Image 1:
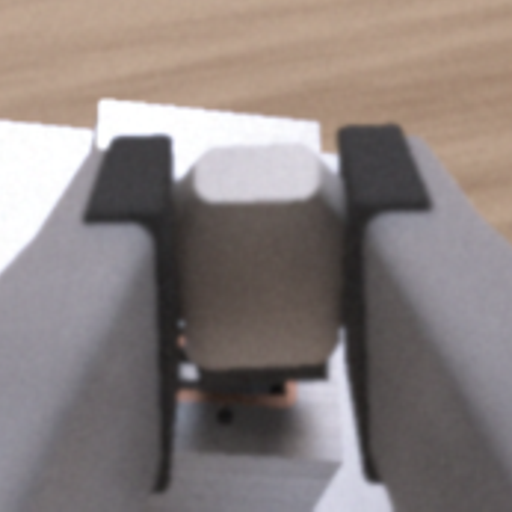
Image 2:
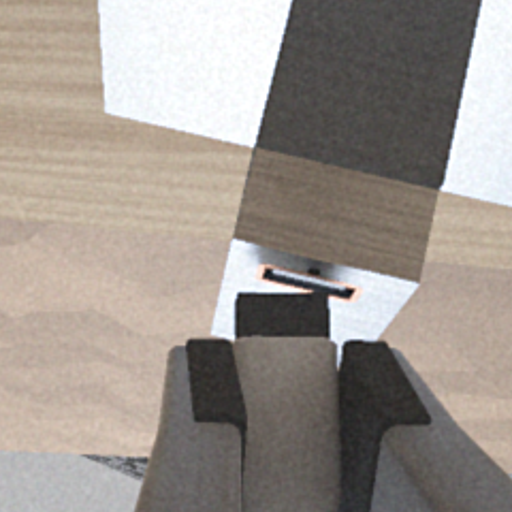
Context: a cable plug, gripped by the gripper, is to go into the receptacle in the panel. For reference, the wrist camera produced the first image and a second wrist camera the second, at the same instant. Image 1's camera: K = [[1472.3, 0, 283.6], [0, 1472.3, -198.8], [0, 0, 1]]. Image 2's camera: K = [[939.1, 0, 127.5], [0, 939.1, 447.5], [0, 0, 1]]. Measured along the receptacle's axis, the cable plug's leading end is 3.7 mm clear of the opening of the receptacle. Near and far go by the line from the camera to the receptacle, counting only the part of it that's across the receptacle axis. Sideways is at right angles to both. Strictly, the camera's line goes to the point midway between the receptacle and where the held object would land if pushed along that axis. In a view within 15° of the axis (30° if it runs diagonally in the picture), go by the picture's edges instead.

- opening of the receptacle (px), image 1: (223,370)
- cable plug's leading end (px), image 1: (262,363)
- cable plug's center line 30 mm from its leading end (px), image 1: (258,222)
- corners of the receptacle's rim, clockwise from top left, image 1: (158,343), (285,352), (288,397), (158,389)
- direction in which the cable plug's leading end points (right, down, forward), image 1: [0.01, 0.73, 0.68]
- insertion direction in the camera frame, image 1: [-0.24, 0.72, 0.65]
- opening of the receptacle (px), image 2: (308,283)
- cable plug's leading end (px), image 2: (281,297)
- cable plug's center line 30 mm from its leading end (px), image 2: (284,477)
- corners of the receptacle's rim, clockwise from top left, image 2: (265,266), (356,288), (349,300), (260,279)
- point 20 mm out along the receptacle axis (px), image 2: (281,397)
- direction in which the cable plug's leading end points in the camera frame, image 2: [0.01, -0.98, 0.20]
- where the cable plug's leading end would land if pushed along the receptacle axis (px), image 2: (285,276)
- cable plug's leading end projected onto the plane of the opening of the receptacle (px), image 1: (255,378)
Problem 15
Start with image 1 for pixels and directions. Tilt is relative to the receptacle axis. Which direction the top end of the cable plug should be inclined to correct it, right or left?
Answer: It should be inclined to the right.
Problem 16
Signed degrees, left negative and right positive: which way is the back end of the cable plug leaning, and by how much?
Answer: -13°
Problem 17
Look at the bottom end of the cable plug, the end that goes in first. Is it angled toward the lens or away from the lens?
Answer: away
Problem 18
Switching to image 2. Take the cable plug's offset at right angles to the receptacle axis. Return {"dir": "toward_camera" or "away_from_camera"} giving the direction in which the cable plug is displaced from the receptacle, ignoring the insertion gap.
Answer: {"dir": "toward_camera"}
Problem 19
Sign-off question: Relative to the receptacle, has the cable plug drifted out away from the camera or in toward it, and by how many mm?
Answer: In toward the camera, 1.0 mm
